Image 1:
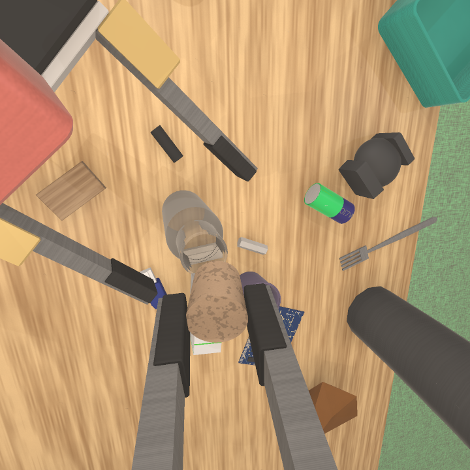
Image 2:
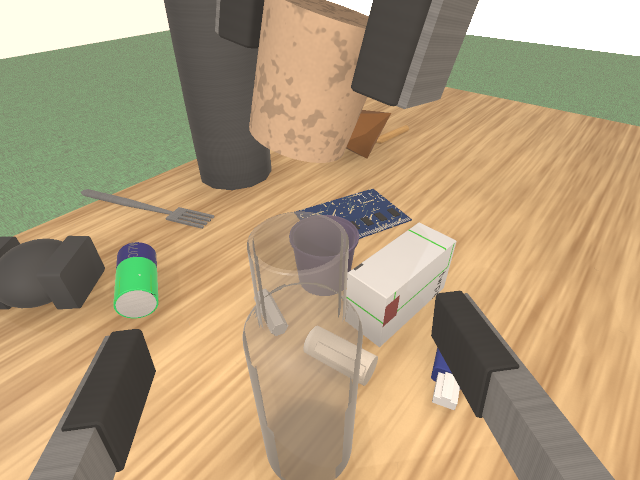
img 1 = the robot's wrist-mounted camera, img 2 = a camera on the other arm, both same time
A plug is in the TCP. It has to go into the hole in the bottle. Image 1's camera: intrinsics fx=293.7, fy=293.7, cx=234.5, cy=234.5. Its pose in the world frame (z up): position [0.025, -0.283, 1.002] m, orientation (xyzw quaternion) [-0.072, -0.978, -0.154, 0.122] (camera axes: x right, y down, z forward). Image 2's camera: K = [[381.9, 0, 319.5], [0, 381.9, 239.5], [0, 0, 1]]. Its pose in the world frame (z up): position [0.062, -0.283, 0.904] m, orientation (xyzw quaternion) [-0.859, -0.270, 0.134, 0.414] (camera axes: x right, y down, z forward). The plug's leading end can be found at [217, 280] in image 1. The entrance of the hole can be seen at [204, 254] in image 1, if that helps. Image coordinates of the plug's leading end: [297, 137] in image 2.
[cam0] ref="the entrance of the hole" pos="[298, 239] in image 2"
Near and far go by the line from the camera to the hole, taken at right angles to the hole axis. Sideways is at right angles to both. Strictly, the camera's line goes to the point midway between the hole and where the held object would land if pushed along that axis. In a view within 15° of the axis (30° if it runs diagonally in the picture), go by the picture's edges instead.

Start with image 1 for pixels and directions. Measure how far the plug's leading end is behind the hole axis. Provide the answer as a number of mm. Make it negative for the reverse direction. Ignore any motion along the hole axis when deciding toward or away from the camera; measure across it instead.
+3.9

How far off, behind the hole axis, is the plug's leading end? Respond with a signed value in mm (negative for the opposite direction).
+3.9

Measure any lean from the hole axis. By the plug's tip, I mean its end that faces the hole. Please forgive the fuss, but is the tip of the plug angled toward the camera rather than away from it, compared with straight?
Yes

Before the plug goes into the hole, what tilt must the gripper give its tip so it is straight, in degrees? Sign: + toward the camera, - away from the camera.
-6.3°

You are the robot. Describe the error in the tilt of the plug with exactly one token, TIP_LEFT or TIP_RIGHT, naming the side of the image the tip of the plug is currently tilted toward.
TIP_RIGHT

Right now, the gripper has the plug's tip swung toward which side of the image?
Right
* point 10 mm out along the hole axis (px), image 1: [207, 260]
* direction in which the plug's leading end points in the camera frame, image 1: [-0.05, -0.48, 0.88]
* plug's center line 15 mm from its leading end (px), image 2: [313, 76]
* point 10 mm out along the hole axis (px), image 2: [296, 210]
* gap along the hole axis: 29.2 mm
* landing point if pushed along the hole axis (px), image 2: [302, 231]
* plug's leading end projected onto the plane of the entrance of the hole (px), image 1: [207, 259]

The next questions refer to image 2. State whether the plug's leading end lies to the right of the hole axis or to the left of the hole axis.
right

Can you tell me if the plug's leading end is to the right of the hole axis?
yes
